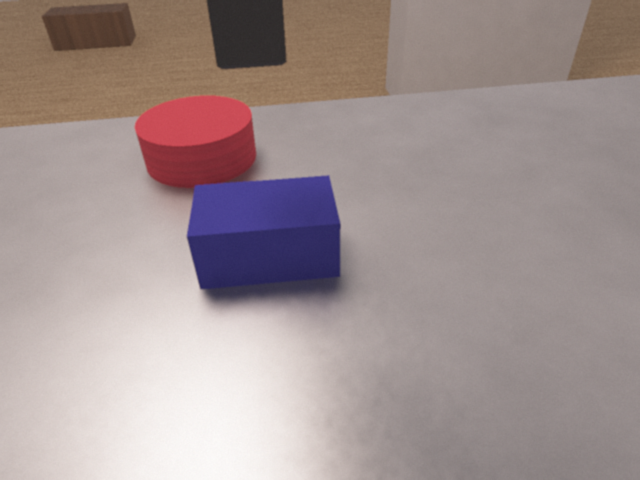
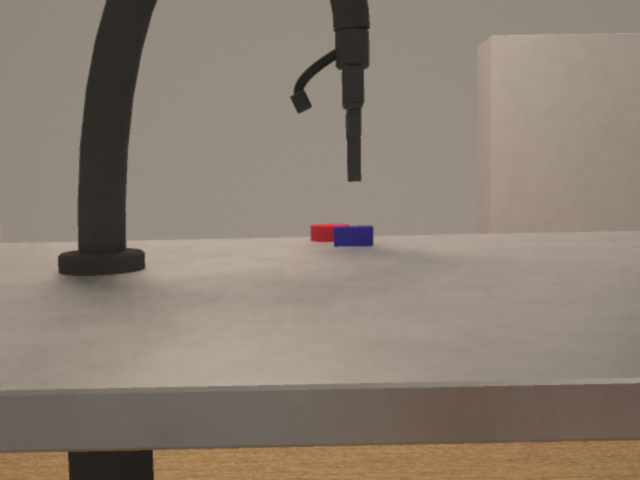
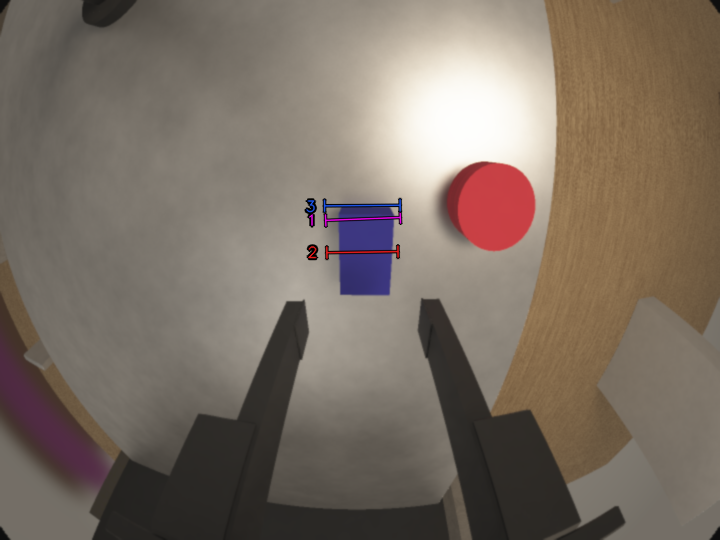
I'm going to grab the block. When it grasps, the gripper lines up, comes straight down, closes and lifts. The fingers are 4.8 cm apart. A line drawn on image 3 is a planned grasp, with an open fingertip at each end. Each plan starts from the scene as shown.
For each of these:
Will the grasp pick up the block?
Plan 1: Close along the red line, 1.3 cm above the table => Yes
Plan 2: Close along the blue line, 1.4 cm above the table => Yes
